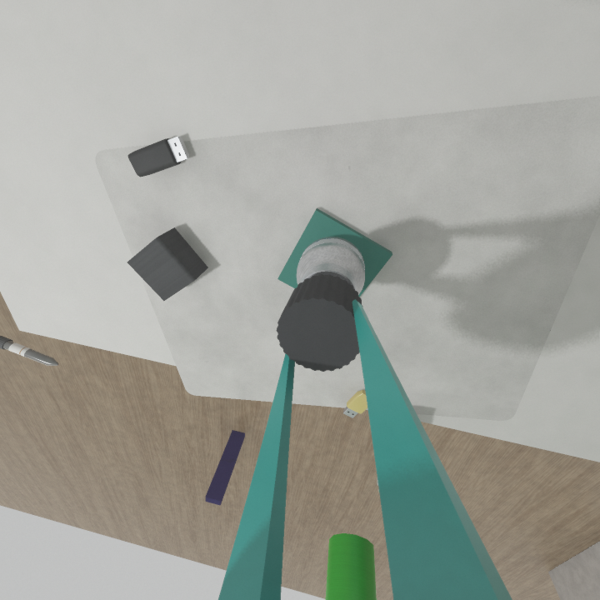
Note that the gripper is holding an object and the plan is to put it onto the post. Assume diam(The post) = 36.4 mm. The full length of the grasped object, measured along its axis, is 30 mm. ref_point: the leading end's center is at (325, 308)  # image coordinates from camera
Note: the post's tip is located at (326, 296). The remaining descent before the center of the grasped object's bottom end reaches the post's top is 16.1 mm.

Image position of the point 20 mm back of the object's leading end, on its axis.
(321, 326)
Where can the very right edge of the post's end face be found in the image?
(354, 300)
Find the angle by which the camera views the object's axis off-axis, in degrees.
29
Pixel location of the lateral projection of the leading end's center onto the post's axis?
(324, 309)
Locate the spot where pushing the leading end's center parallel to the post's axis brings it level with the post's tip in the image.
(327, 294)
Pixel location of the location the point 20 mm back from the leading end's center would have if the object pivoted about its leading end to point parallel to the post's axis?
(322, 328)
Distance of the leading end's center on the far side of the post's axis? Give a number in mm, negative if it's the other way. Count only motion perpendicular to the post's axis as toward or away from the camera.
-1.1
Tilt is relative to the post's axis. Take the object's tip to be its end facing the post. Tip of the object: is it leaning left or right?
Right.
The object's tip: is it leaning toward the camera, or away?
away
